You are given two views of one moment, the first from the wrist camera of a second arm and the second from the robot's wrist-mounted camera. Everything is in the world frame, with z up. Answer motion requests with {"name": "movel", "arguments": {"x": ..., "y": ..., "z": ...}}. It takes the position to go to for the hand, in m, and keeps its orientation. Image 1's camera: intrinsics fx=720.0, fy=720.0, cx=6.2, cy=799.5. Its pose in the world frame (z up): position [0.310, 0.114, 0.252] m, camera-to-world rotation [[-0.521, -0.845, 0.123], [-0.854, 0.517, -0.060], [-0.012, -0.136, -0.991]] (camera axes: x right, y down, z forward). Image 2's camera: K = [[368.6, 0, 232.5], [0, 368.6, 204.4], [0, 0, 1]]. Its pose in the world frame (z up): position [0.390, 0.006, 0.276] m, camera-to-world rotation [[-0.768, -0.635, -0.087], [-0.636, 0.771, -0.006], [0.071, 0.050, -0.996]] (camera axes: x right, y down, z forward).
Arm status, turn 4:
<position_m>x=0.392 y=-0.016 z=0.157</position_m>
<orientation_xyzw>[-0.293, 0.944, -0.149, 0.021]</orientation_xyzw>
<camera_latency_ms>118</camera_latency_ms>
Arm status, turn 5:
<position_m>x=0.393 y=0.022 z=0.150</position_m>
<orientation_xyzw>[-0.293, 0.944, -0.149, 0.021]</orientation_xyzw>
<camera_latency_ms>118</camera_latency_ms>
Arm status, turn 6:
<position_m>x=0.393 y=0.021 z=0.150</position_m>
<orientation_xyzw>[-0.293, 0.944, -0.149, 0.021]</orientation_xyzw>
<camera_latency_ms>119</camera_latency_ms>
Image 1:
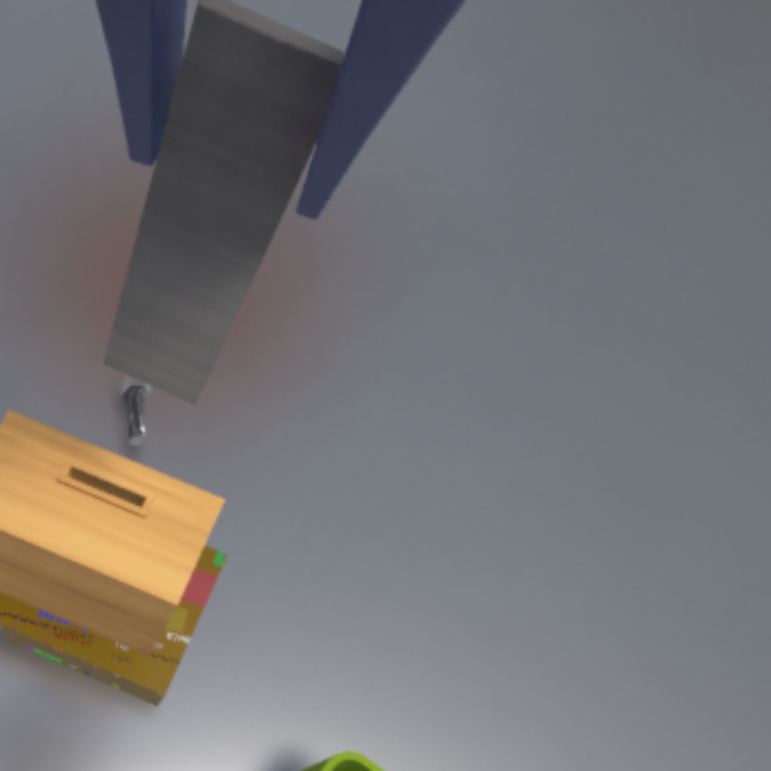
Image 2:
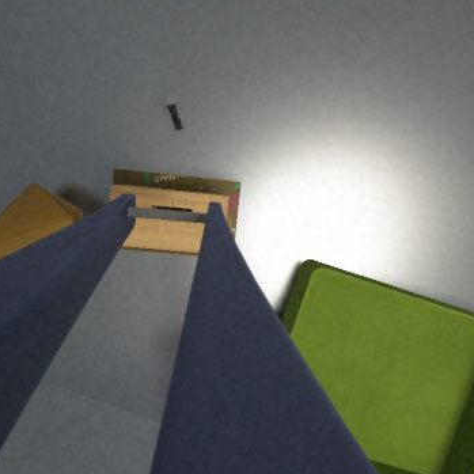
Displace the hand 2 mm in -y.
{"name": "movel", "arguments": {"x": 0.393, "y": 0.019, "z": 0.150}}

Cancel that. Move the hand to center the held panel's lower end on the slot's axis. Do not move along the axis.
{"name": "movel", "arguments": {"x": 0.396, "y": 0.025, "z": 0.150}}
